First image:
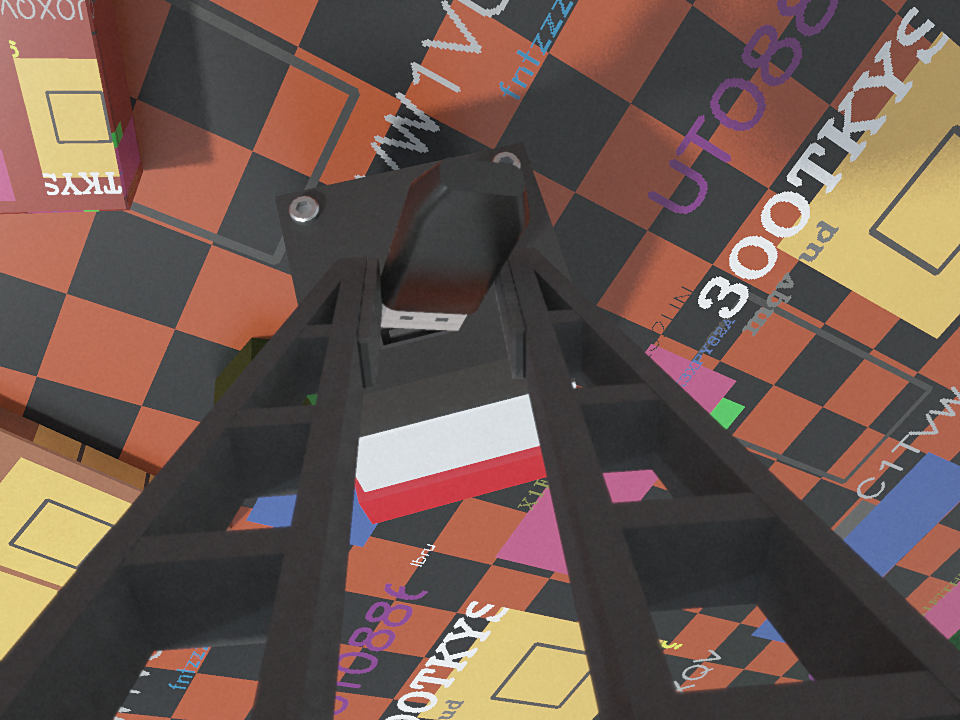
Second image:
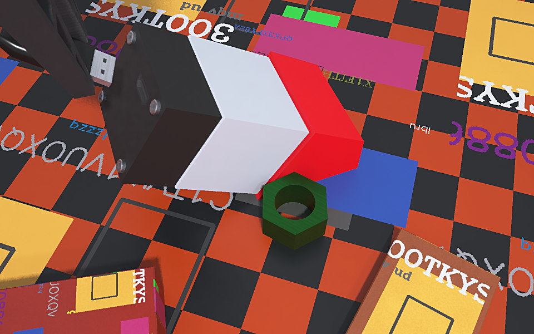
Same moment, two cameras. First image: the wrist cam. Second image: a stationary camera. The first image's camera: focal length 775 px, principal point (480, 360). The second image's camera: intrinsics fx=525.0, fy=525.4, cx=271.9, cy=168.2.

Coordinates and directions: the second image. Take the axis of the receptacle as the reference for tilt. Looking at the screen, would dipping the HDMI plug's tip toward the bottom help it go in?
No
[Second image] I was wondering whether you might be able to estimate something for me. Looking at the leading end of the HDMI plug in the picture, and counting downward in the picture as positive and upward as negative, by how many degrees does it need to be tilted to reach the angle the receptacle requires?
-10°
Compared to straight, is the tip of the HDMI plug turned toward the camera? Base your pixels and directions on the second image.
Yes
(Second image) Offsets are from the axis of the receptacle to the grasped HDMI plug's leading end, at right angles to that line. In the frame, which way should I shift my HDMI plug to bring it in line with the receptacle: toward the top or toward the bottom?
bottom
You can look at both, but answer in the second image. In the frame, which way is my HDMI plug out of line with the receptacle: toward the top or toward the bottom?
top
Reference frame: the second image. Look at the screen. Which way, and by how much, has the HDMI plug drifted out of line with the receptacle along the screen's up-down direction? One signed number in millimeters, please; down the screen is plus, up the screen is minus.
-4.3 mm
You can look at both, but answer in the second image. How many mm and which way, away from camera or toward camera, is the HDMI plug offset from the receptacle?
3.6 mm toward the camera.
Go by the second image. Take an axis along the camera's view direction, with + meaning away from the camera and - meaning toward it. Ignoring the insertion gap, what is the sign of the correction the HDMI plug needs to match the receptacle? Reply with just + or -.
+
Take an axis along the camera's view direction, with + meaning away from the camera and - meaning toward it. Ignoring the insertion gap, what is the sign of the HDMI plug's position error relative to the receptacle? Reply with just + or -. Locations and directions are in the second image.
-
